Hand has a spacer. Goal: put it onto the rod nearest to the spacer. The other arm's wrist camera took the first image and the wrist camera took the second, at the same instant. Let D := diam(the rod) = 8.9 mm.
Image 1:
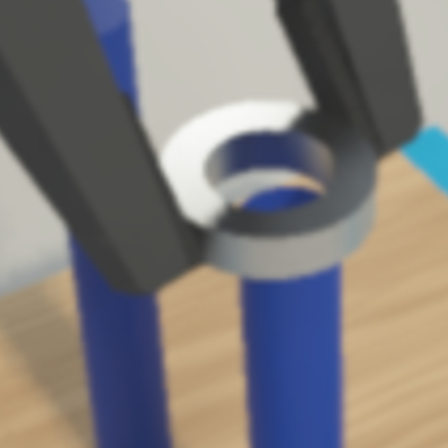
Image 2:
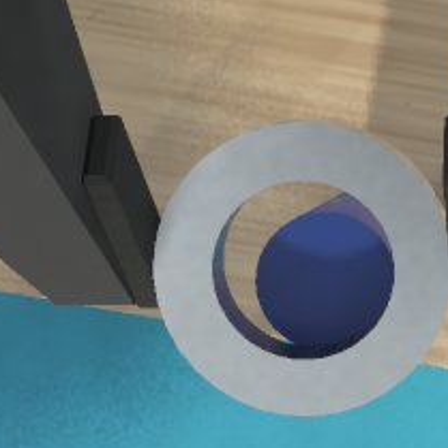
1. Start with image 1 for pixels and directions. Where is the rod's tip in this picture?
(287,218)

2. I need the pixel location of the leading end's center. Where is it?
(268,210)

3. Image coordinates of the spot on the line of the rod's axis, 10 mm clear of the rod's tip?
(284,121)

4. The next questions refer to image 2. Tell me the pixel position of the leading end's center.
(310,261)

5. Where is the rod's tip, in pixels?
(326,282)

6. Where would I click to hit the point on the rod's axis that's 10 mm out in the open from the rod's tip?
(305,301)

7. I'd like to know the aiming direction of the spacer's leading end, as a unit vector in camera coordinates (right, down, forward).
[-0.03, -0.14, 0.99]

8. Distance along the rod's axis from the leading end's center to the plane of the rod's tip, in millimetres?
0.5 mm

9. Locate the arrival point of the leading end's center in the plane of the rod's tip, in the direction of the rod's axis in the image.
(312,260)

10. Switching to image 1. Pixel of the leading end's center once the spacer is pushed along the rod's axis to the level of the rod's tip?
(269,215)

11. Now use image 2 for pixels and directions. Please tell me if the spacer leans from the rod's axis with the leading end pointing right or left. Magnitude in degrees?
Left, 1 deg

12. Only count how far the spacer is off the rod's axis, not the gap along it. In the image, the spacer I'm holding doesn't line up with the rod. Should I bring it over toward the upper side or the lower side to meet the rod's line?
lower

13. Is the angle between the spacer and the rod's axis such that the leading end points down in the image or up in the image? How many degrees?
Up, 2 deg

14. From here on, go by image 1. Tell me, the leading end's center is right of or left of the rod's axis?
Left

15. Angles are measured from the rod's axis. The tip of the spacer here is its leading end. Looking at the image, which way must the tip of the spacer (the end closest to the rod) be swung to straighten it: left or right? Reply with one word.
right

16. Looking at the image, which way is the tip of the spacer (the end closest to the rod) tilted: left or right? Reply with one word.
left
